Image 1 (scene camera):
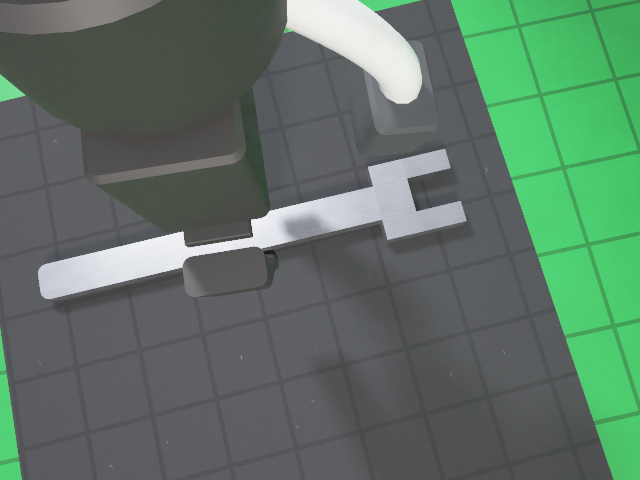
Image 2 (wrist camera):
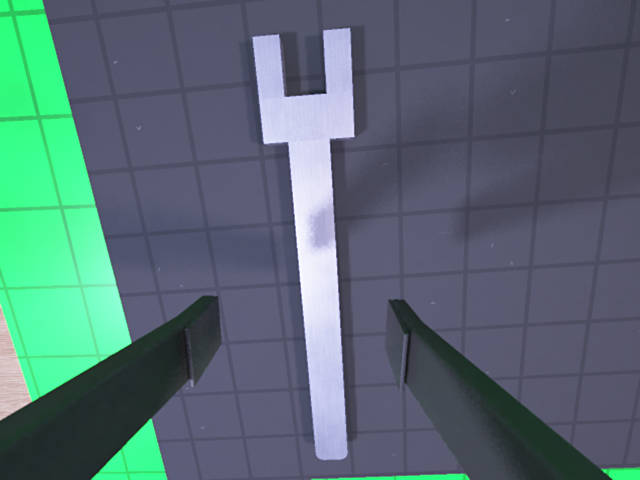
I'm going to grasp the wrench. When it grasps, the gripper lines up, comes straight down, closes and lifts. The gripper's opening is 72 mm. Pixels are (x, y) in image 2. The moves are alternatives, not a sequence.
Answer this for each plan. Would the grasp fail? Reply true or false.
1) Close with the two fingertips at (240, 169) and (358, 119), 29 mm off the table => true
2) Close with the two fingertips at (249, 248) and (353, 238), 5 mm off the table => false
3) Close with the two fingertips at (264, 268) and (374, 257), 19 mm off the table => true
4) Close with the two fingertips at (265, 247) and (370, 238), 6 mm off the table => false
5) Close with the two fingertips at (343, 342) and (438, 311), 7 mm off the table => true
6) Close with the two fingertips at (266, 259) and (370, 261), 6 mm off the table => false
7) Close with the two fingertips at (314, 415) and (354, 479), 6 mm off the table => true
